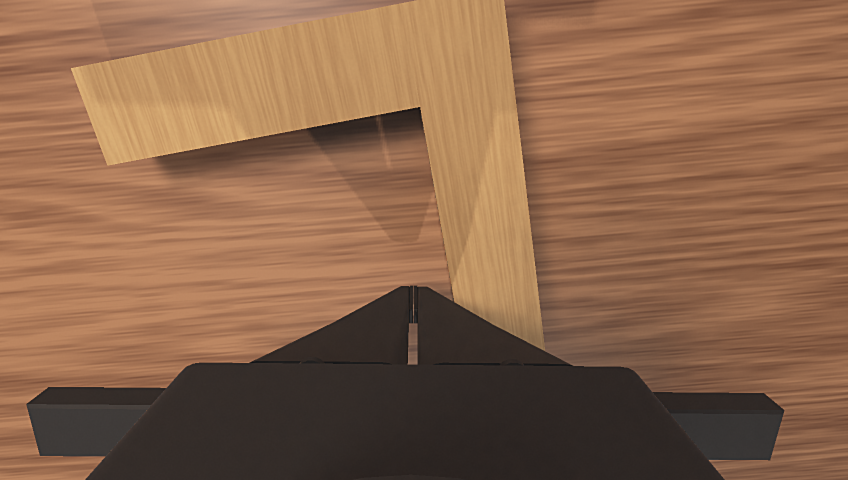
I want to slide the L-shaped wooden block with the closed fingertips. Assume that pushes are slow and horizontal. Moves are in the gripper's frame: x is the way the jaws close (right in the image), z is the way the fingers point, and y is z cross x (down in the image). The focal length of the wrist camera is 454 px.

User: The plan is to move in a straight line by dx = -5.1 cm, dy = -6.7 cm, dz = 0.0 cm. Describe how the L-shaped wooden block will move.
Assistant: It slides, and turns clockwise by about 15° (seen from above).

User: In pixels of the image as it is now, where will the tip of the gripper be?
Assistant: (229, 59)

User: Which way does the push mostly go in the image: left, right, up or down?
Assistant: up

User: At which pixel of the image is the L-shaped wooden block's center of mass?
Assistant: (405, 190)

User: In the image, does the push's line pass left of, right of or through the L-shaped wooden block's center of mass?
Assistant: Left of it

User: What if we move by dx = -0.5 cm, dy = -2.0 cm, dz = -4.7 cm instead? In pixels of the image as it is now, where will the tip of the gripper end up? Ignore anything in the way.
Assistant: (390, 288)

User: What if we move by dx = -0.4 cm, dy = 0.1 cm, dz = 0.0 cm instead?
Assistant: (402, 293)

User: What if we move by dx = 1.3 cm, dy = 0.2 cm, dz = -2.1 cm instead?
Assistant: (460, 330)
